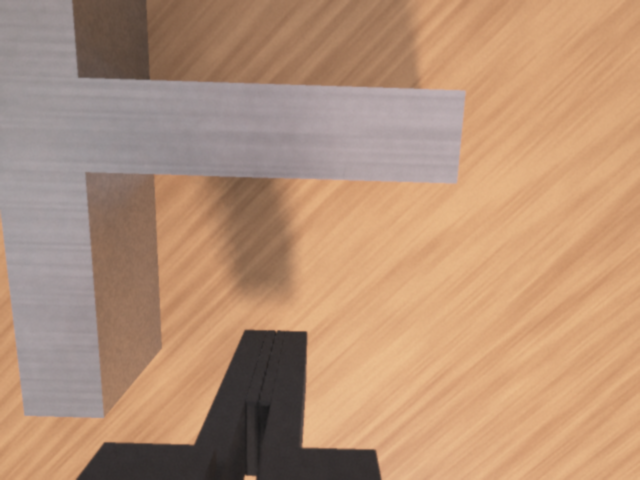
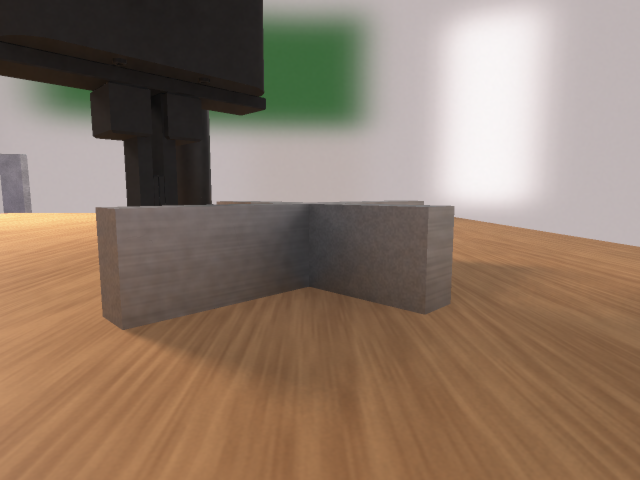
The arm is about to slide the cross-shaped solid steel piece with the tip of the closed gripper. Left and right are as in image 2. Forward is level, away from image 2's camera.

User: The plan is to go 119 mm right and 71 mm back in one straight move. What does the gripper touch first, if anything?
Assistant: The cross-shaped solid steel piece
